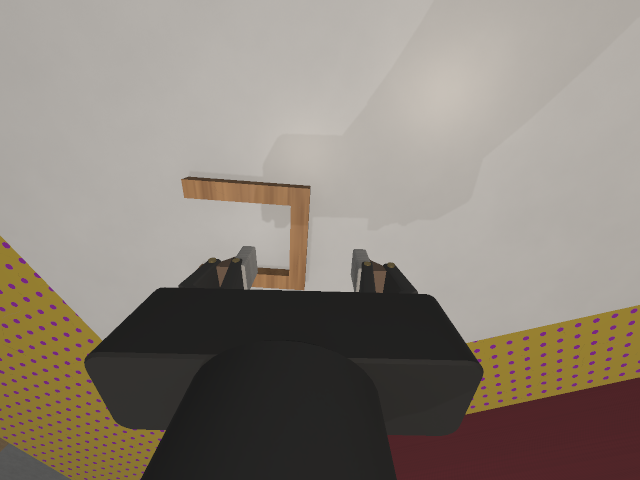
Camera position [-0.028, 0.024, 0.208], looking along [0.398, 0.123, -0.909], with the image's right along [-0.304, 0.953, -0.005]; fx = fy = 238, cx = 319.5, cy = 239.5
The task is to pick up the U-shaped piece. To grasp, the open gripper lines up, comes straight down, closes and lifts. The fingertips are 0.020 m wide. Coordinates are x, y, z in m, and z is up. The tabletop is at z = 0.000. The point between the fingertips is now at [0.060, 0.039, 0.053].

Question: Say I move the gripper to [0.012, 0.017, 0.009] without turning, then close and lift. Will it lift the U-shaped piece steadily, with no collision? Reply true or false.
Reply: false

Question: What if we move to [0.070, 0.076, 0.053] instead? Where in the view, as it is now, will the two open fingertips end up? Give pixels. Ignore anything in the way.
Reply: [300, 282] and [391, 284]

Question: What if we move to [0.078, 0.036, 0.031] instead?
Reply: [255, 263] and [338, 265]
